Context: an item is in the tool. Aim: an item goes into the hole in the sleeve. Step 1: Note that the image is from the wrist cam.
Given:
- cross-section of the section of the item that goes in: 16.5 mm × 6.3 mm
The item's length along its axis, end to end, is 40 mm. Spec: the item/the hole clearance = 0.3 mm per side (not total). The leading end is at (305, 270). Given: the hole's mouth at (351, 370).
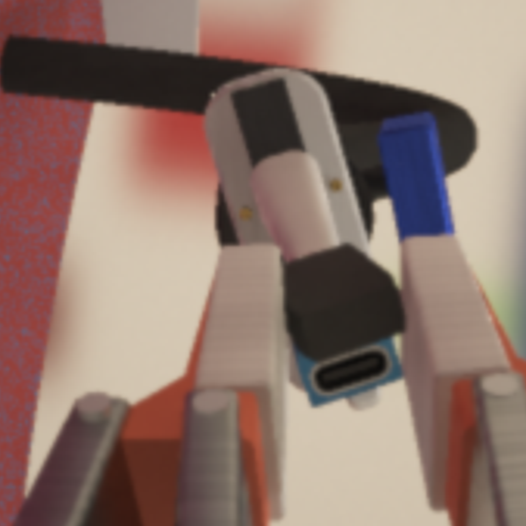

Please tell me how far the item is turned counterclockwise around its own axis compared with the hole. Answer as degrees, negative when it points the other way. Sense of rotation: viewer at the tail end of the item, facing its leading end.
-1
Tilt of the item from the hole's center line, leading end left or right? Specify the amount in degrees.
7 deg left
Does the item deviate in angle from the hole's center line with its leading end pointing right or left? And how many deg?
7 deg left
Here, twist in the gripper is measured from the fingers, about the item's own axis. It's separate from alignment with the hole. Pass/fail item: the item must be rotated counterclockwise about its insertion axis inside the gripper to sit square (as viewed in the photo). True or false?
False
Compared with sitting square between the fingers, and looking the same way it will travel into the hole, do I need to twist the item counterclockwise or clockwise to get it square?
clockwise
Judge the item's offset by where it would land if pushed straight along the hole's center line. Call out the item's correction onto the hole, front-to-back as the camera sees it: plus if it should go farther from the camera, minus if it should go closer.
+26.9 mm
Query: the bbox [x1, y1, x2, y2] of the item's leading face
[265, 244, 344, 295]
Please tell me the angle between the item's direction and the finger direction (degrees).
19
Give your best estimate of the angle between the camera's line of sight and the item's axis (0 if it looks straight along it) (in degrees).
18
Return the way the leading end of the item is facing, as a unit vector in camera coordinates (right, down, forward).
[-0.25, -0.11, 0.96]
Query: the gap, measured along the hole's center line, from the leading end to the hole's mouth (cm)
0.18
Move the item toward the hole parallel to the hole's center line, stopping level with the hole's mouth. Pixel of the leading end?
(304, 267)
